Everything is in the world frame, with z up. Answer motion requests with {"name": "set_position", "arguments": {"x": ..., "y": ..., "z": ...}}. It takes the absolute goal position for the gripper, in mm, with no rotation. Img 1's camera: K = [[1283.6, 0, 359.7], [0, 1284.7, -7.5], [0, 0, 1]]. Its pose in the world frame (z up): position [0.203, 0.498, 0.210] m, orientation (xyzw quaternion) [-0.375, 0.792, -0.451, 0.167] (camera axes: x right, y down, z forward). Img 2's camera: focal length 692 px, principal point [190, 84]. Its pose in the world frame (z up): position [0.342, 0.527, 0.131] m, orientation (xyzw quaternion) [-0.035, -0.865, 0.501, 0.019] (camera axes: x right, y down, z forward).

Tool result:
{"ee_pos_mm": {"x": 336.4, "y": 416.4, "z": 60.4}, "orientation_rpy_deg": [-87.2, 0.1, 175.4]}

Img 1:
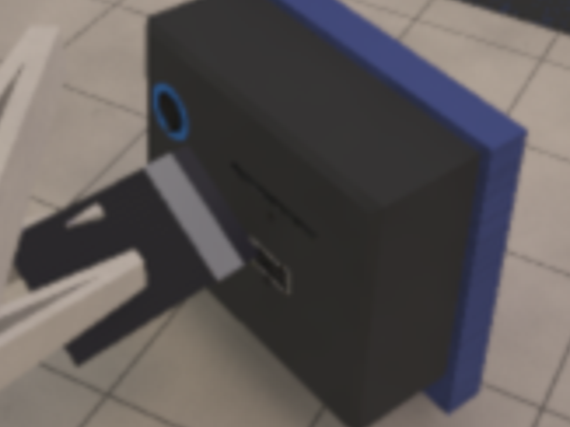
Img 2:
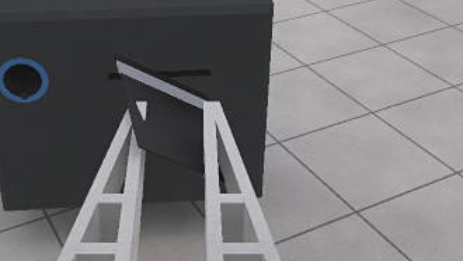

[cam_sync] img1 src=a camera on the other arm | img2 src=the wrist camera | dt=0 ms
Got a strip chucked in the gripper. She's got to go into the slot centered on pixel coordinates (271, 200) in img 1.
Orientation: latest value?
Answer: [-87.2, 0.1, 175.4]
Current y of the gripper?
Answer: 416.4
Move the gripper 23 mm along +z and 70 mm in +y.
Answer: {"name": "set_position", "arguments": {"x": 336.4, "y": 486.4, "z": 83.4}}
